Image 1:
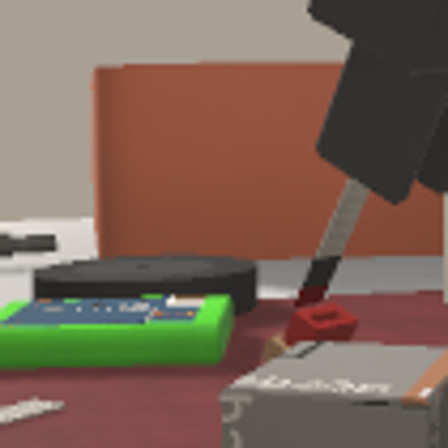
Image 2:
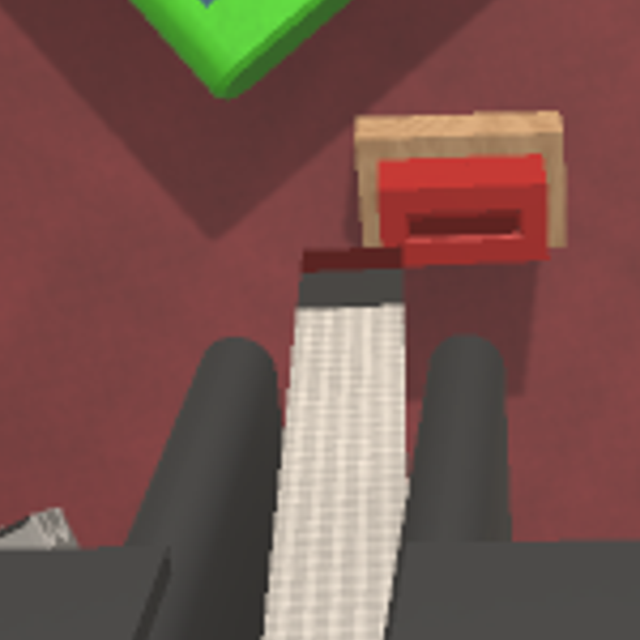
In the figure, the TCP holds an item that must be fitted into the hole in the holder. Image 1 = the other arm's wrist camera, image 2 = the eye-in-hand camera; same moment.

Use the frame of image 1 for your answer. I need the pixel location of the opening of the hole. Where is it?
(327, 316)

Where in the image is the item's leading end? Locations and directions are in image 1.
(307, 304)

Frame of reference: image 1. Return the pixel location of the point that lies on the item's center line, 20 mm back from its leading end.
(350, 206)

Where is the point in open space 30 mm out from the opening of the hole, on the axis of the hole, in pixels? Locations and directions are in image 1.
(389, 173)

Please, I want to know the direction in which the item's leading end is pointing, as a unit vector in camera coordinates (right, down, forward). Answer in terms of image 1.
[-0.38, 0.77, 0.51]

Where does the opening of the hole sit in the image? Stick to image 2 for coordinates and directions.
(464, 225)

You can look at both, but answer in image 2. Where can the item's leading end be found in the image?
(353, 253)

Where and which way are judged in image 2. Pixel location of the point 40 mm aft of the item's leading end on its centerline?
(340, 543)

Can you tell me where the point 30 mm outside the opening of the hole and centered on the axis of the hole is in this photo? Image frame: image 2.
(474, 413)

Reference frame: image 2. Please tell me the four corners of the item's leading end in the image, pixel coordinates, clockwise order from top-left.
(302, 250), (402, 246), (403, 255), (303, 260)

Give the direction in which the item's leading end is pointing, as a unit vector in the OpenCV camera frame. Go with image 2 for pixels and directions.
[-0.12, -0.52, 0.85]

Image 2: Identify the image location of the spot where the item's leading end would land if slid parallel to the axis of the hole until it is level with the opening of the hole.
(354, 232)

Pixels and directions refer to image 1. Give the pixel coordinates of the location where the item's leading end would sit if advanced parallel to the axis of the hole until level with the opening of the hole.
(299, 322)

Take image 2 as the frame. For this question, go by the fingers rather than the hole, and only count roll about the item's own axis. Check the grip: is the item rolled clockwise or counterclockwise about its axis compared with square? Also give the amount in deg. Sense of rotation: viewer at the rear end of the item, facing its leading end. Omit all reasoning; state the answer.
0.0°

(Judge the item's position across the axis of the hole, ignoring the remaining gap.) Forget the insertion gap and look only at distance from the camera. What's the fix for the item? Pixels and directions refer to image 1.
Move it away from the camera.

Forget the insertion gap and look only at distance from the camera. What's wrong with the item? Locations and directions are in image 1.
Too close to the camera.
